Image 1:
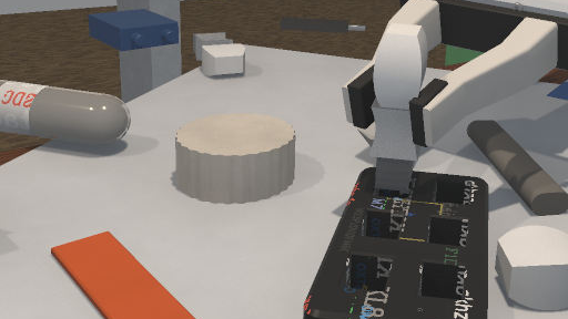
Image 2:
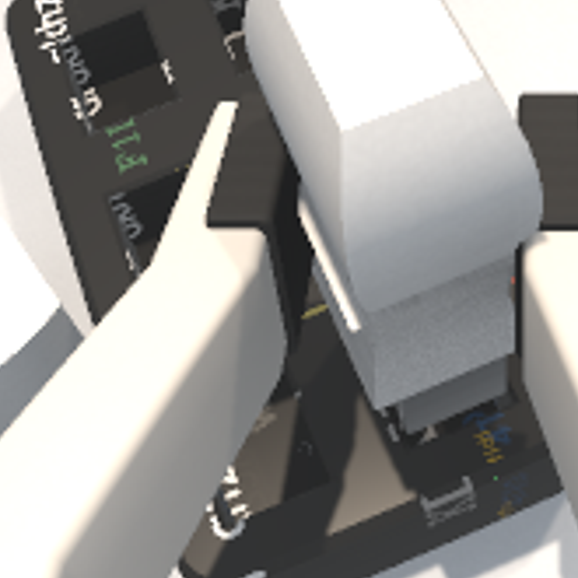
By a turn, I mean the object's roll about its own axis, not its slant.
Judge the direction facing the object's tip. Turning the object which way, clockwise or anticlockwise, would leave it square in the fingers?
anticlockwise
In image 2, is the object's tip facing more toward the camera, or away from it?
away
